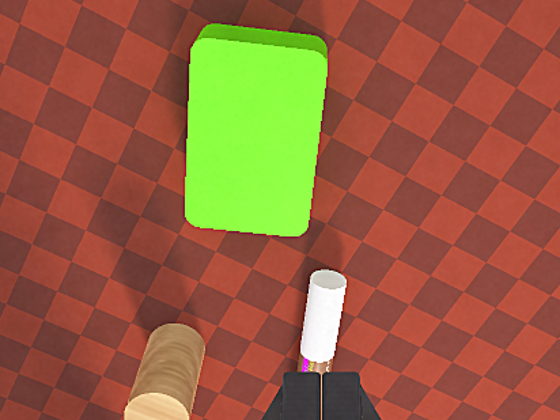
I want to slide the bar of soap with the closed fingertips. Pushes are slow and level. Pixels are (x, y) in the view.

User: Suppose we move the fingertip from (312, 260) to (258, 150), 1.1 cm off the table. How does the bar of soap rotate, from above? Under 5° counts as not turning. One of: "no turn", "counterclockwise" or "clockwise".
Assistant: no turn
